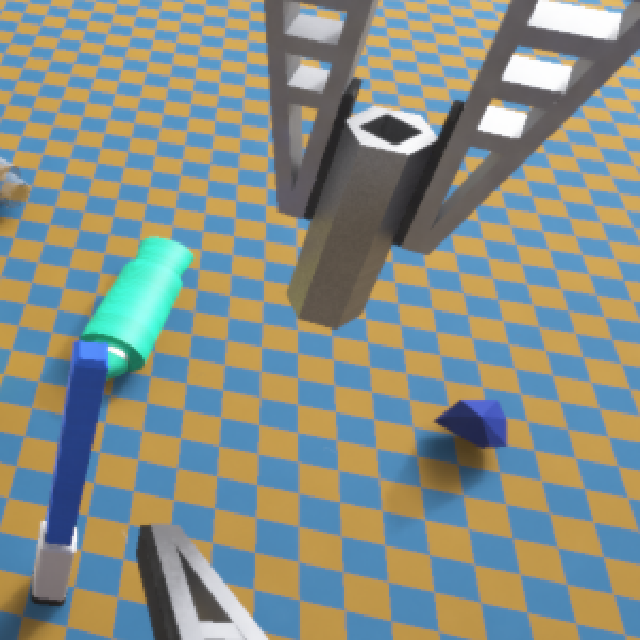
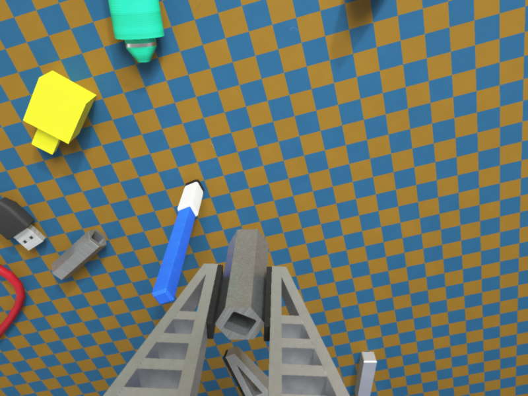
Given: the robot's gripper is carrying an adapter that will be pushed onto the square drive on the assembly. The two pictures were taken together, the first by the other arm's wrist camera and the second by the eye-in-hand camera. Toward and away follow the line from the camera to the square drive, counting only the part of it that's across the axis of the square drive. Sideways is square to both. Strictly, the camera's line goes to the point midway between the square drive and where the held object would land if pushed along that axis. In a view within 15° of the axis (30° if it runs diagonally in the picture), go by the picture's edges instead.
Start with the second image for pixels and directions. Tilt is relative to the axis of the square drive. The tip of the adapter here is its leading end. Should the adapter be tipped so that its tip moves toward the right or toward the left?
Its tip should move toward the left.
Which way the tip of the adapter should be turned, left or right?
It should be turned to the left.
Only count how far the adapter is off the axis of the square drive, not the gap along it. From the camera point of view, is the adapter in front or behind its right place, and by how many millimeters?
In front, 34 mm
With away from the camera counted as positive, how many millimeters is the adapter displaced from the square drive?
-34 mm
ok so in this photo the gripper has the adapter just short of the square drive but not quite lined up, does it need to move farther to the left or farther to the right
farther to the left
